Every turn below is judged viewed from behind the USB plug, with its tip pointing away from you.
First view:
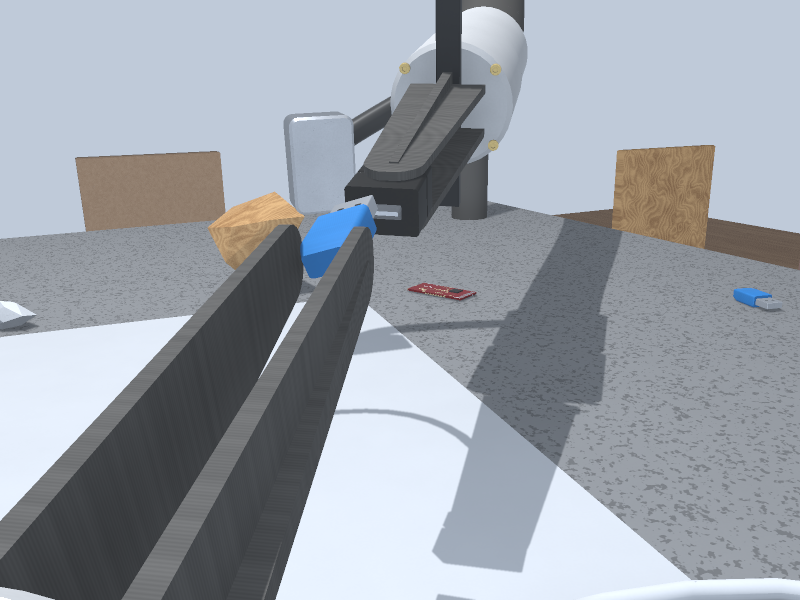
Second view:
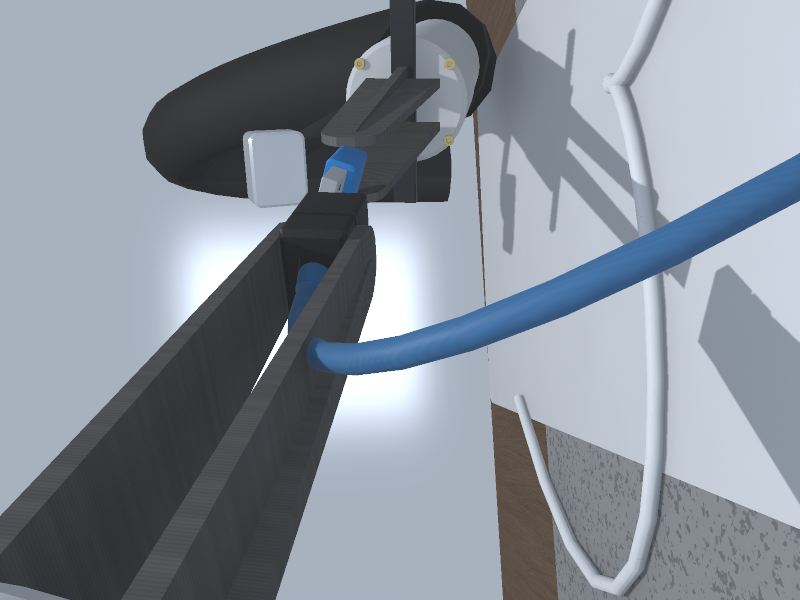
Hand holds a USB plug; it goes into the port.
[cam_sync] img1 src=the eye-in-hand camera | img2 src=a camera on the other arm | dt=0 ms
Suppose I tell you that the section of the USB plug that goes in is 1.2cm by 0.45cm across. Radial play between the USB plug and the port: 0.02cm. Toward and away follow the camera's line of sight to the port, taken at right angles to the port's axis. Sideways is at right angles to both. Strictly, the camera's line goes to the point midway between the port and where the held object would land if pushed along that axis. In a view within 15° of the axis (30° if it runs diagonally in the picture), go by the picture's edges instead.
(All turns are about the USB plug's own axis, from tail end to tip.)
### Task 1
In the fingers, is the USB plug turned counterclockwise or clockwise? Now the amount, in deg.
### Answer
17° counterclockwise
